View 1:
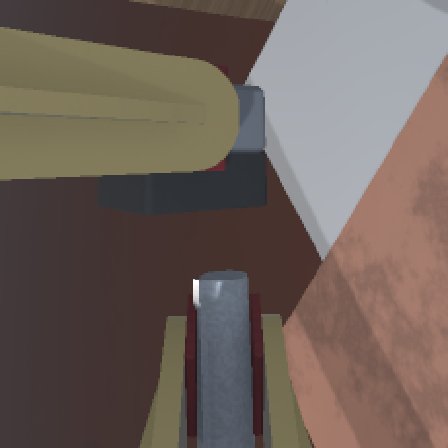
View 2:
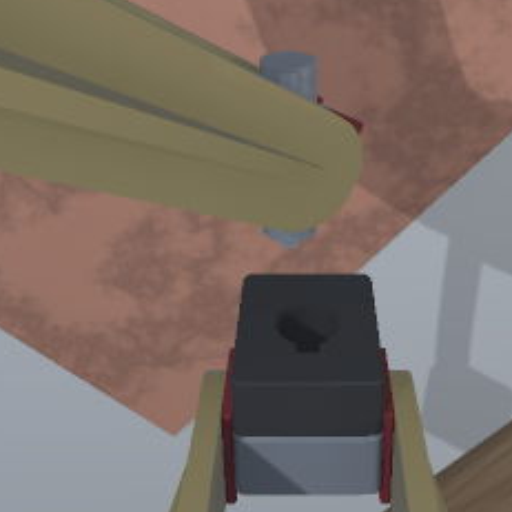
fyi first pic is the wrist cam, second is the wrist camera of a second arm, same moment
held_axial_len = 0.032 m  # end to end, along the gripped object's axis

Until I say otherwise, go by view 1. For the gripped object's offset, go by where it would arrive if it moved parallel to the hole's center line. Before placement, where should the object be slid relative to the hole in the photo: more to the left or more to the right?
It should be slid more to the left.

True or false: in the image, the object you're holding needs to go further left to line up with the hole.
True

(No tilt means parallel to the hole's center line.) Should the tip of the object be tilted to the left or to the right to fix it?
The tip should be tilted to the right.

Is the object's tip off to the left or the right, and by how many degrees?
The left, 2°

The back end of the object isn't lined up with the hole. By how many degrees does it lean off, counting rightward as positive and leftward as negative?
+2°

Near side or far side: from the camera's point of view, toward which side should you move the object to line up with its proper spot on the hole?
Near side

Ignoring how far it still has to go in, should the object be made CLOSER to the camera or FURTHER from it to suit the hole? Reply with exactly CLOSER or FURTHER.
CLOSER
